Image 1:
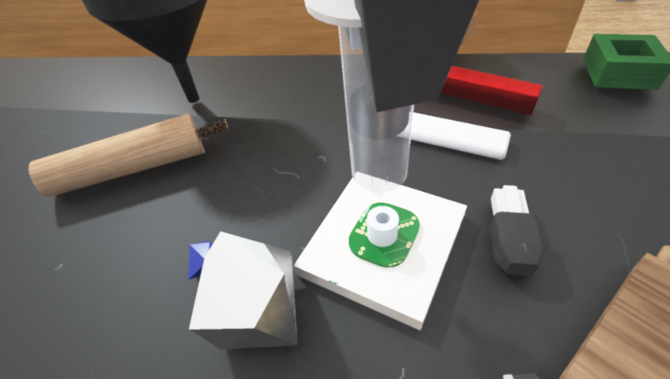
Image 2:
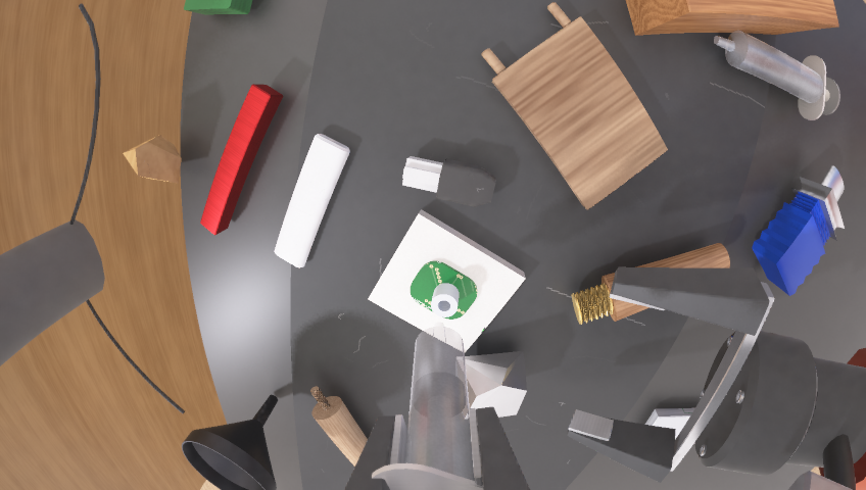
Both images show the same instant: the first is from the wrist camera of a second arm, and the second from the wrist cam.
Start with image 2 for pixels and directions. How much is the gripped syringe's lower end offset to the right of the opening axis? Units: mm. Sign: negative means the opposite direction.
-0.4
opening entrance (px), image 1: (382, 218)
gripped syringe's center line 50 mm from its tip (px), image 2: (439, 423)
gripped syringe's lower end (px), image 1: (379, 192)
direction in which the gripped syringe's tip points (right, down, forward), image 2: [0.00, -0.37, 0.93]
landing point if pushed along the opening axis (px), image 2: (442, 308)
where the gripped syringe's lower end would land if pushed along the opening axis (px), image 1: (379, 217)
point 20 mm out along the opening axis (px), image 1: (383, 181)
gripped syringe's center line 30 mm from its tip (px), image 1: (379, 132)
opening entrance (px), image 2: (444, 306)
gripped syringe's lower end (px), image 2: (439, 326)
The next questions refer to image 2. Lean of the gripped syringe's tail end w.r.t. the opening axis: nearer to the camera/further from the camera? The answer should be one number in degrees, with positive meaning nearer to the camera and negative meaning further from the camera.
0
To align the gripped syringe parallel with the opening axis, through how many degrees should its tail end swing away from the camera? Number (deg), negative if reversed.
0
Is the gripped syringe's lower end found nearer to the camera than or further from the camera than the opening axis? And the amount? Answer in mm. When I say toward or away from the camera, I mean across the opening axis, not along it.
further, 1.4 mm
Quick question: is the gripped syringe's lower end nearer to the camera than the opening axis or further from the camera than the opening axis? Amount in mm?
further, 1.4 mm
